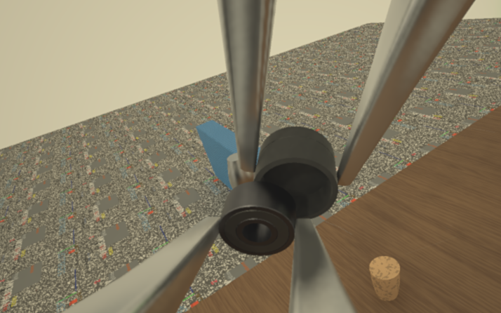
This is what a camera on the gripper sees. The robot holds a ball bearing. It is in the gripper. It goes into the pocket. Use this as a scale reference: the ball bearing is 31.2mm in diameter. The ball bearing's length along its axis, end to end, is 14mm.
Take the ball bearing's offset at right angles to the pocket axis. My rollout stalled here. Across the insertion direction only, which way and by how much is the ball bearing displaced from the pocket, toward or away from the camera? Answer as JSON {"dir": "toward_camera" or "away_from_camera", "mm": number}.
{"dir": "away_from_camera", "mm": 11}

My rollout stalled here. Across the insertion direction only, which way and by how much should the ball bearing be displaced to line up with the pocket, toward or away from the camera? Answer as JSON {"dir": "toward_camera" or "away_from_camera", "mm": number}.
{"dir": "toward_camera", "mm": 11}

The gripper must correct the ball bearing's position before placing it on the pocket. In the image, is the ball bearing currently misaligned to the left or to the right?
To the left

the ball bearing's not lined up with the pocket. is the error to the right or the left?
to the left

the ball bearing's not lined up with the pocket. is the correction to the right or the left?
to the right
